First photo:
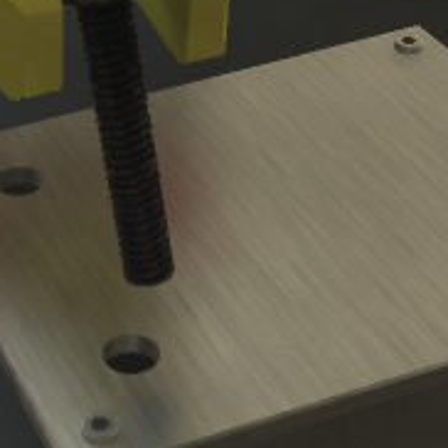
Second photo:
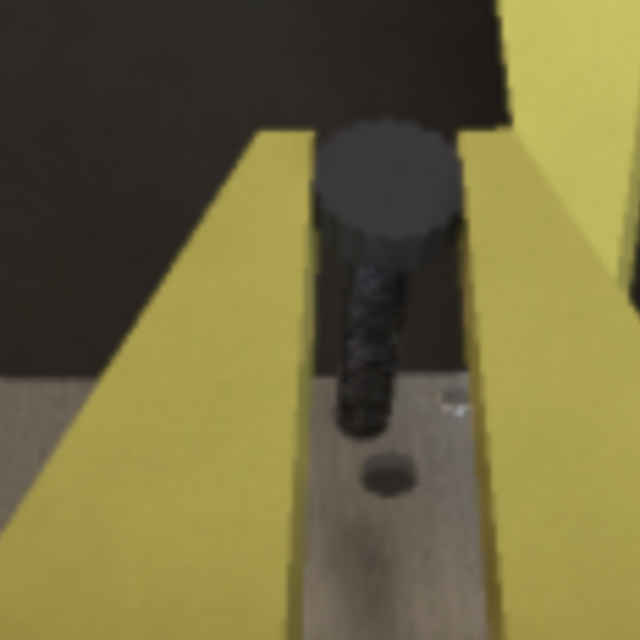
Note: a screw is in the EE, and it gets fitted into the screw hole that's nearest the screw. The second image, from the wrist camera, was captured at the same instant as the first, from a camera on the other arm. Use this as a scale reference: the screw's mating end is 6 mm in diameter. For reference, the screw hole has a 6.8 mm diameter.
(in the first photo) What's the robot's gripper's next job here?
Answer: Swing the screw's back end 7 deg right and 7 deg closer to the camera, pivoting on its tip. Move the screw 2.3 mm left and 1.9 mm closer to the camera. Then slide it straight in.
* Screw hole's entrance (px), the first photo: [130, 353]
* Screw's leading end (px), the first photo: [149, 274]
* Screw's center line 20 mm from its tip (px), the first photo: [123, 118]
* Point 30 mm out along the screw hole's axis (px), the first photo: [125, 141]
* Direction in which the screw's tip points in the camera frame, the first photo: [0.19, 0.90, 0.40]
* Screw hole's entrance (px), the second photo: [389, 474]
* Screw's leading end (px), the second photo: [361, 420]
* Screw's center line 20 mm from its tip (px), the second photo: [374, 314]
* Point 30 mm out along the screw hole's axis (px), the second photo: [388, 286]
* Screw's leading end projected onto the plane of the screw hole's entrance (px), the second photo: [363, 480]
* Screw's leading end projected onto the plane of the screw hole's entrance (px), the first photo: [150, 342]

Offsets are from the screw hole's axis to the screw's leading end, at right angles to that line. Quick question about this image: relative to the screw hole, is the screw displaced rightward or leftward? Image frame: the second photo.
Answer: It's displaced leftward.

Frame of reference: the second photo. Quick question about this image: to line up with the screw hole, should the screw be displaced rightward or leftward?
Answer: It should be displaced rightward.

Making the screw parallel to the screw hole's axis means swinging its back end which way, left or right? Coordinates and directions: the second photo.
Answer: Left

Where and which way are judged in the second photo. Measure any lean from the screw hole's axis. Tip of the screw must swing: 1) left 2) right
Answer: 2
